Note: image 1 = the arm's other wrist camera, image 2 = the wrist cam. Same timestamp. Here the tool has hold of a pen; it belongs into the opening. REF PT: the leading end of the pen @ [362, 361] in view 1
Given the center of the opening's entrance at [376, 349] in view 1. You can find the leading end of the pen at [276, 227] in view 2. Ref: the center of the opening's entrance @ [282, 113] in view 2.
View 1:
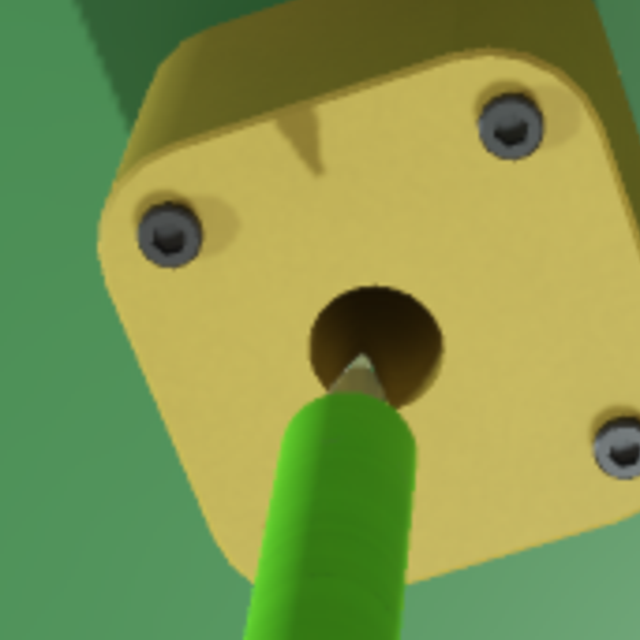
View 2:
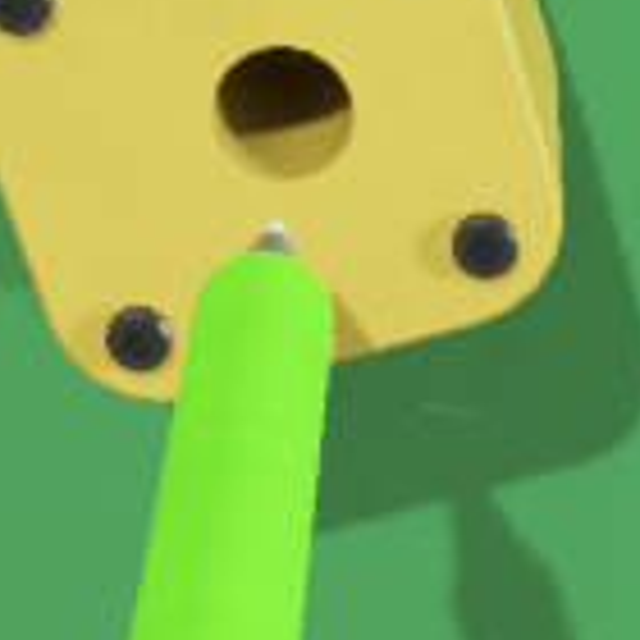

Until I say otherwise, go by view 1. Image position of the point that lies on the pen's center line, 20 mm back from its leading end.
[343, 493]
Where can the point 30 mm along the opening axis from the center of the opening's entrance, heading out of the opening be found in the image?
[350, 543]
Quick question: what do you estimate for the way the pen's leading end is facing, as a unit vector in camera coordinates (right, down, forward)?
[-0.01, -0.46, 0.89]
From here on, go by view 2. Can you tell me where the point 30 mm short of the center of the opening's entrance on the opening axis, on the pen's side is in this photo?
[255, 290]
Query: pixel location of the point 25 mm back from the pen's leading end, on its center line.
[252, 388]
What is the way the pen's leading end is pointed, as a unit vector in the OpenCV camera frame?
[0.00, -0.42, 0.91]
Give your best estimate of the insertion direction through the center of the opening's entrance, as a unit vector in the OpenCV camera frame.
[0.00, -0.42, 0.91]
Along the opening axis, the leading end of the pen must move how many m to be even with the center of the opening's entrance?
0.0108 m
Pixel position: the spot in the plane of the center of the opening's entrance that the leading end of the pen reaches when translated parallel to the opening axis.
[285, 166]
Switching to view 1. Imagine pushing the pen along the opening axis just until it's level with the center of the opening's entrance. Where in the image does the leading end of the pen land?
[371, 299]
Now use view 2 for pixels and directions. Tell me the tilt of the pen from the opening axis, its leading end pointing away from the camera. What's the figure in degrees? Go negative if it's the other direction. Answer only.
0
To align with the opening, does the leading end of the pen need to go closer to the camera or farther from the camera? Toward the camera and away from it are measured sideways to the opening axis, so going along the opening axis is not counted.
Closer
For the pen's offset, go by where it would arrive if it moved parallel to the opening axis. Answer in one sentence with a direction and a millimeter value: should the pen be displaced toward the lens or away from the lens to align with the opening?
It should be displaced 3.4 mm toward the lens.
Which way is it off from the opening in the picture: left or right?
Right
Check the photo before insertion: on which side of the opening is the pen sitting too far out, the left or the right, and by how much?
The right, 0.7 mm
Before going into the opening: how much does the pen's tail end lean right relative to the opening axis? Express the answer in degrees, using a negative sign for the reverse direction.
0
